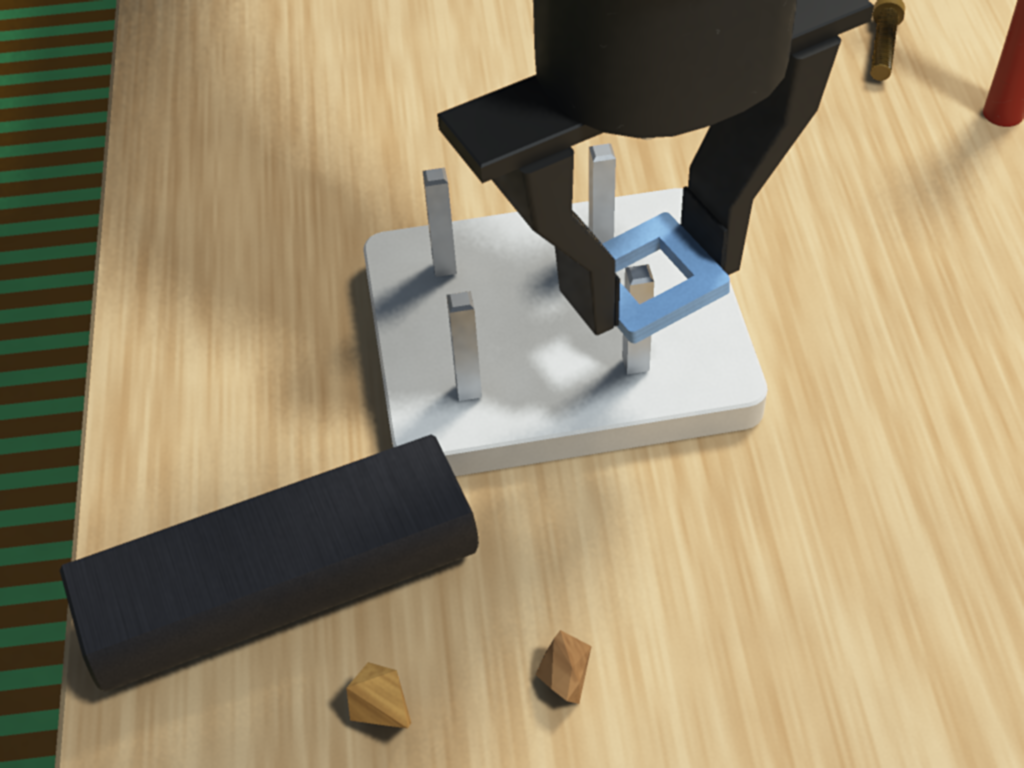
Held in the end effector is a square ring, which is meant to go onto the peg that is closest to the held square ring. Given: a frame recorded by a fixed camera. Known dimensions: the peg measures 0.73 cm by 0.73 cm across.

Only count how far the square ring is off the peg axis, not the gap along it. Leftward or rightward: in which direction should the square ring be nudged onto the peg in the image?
Leftward
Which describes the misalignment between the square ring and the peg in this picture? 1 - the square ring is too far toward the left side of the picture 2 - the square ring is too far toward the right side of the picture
2
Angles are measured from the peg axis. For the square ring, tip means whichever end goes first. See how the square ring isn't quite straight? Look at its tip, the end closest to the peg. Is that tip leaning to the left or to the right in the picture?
Right
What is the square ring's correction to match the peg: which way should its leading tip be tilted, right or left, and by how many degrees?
Left, 5.2 degrees
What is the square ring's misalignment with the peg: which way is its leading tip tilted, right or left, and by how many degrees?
Right, 5.2 degrees
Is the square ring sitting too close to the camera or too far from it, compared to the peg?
Too close
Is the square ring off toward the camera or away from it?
toward
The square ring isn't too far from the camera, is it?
No, it isn't.
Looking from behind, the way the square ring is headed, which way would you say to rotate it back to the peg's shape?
Clockwise.
